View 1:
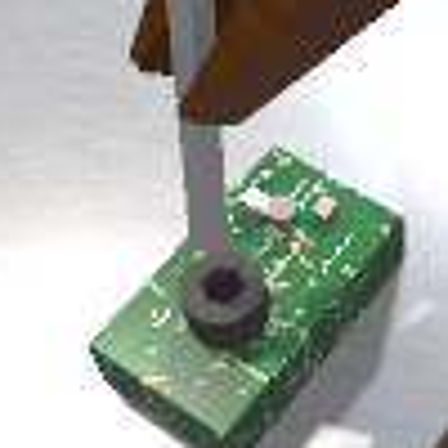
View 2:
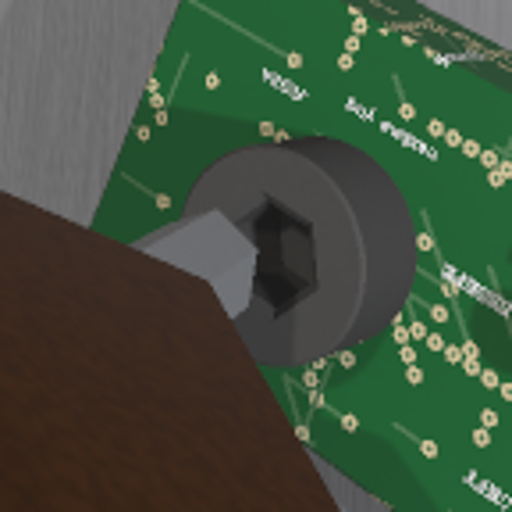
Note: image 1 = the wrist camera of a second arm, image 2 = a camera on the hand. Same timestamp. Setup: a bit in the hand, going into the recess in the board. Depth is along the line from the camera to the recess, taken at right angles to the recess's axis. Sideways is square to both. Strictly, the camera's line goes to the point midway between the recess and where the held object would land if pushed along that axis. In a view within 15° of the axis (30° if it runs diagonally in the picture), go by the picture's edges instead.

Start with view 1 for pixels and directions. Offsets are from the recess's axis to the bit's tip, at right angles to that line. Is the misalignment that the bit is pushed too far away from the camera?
Yes
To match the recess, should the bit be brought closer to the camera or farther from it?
Closer
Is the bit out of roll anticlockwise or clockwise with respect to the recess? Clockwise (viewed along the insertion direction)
clockwise
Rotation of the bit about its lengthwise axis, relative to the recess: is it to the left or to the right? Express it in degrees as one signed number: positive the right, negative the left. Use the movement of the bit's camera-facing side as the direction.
-15
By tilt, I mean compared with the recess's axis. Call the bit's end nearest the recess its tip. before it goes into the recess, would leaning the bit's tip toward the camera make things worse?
yes
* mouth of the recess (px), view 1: (221, 285)
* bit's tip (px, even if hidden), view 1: (209, 242)
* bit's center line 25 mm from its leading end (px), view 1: (202, 157)
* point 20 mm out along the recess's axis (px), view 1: (209, 239)
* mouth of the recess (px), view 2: (266, 254)
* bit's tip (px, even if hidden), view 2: (209, 263)
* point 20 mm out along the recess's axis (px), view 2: (161, 284)
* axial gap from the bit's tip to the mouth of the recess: 15.2 mm
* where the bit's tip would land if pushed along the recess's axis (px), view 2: (286, 242)
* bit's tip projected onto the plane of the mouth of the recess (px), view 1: (218, 276)
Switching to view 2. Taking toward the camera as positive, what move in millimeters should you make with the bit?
-2.5 mm
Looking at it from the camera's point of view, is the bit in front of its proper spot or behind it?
front
